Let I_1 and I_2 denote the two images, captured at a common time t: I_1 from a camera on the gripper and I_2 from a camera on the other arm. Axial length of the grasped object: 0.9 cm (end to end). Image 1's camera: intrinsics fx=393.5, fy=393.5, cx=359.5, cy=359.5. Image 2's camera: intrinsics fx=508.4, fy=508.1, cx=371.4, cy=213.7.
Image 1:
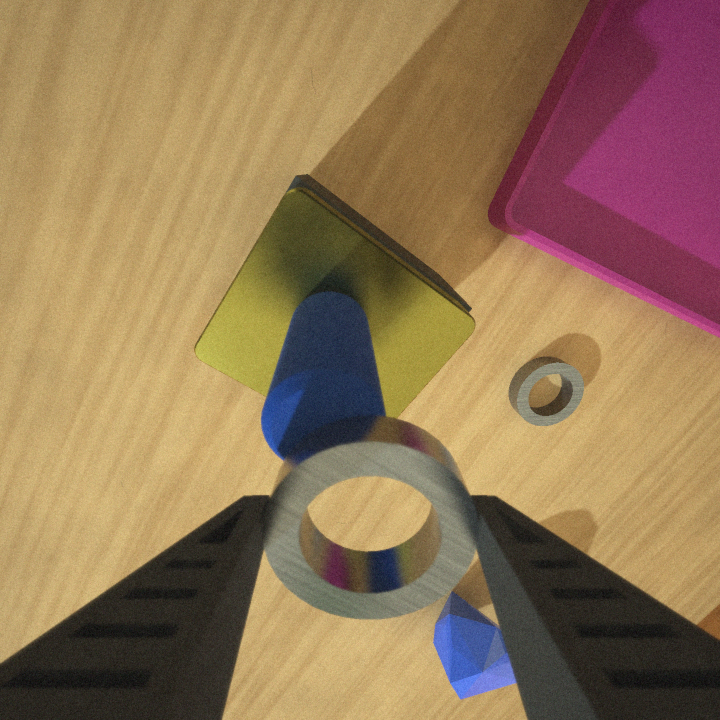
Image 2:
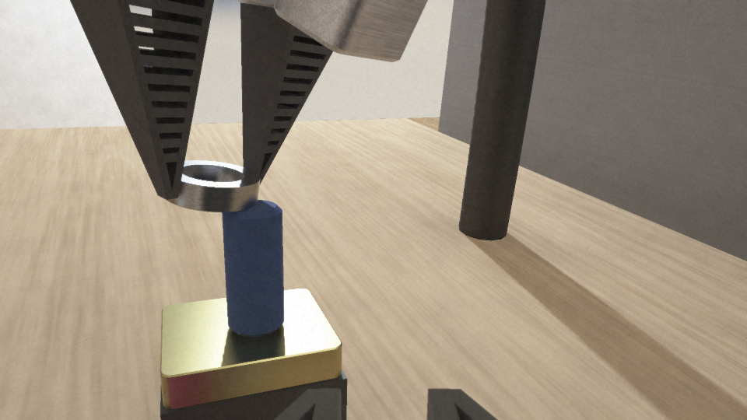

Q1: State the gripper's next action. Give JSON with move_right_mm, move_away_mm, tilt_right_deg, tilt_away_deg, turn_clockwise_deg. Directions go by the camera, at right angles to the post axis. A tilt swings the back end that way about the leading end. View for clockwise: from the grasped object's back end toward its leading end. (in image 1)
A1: {"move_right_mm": -7.3, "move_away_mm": -13.1, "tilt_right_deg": 3, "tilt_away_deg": 8, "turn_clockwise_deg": 0}
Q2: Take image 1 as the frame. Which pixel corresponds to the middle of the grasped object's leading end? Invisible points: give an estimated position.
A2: (369, 500)
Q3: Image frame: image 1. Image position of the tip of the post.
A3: (324, 431)
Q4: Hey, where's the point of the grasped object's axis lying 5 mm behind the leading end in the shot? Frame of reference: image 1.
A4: (369, 520)
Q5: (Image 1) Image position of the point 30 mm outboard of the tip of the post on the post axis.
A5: (313, 617)
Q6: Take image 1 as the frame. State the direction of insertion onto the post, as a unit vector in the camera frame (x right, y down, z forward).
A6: [-0.05, -0.43, 0.90]
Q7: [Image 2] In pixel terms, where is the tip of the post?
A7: (252, 205)
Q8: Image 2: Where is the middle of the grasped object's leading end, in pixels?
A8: (210, 196)
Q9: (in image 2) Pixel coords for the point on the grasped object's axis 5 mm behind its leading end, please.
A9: (212, 183)
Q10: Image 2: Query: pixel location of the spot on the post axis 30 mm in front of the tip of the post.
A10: (249, 121)
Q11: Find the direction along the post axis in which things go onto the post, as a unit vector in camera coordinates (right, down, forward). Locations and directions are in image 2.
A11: [-0.03, 0.96, 0.27]
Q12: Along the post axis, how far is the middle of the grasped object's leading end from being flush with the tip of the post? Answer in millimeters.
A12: 2.6 mm
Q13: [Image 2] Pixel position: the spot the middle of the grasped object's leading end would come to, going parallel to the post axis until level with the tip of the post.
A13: (211, 203)
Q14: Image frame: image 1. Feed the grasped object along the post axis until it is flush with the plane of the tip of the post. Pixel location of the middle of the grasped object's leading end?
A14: (368, 489)
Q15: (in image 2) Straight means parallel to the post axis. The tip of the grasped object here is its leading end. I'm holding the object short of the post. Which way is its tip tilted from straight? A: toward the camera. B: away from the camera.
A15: B
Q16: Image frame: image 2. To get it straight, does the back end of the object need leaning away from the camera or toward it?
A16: Away from the camera
